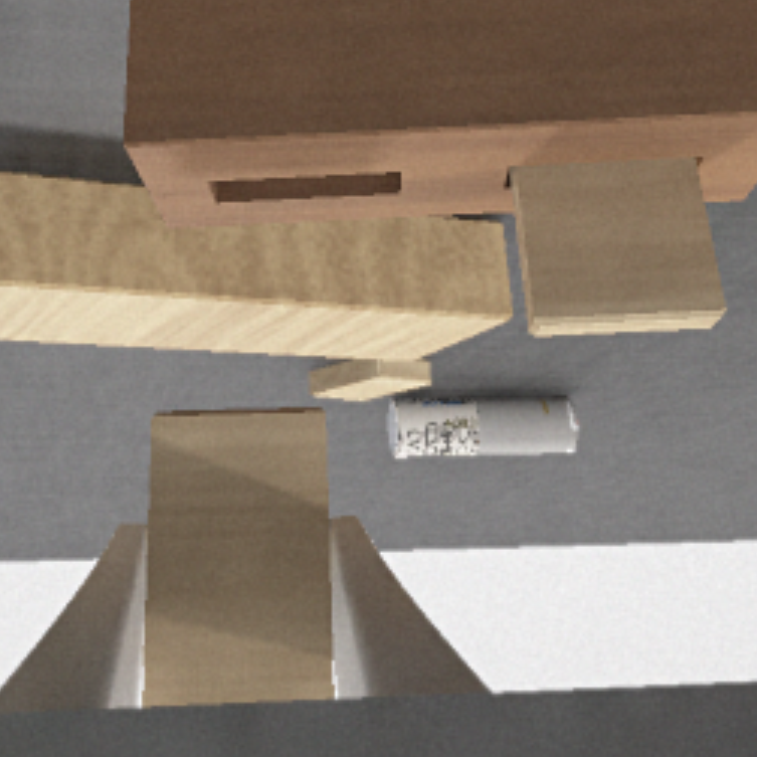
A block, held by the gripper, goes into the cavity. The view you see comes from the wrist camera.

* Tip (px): [239, 411]

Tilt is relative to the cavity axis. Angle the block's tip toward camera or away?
away

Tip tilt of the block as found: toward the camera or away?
As found, the tip is tilted 3° toward the camera.
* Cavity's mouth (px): [305, 187]
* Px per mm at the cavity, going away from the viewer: 3.3
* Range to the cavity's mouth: 12.3 cm
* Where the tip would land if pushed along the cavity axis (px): [239, 235]
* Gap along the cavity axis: 17.1 mm

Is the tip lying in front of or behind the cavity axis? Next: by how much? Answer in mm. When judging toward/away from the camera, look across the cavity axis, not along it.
Behind, 15.6 mm

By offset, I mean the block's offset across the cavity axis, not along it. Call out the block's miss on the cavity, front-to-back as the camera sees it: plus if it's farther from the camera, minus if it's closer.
+15.6 mm
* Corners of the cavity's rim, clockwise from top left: [207, 181], [400, 171], [400, 193], [215, 203]
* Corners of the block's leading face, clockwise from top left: [157, 411], [320, 406], [317, 411], [159, 415]
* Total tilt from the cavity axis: 3 deg
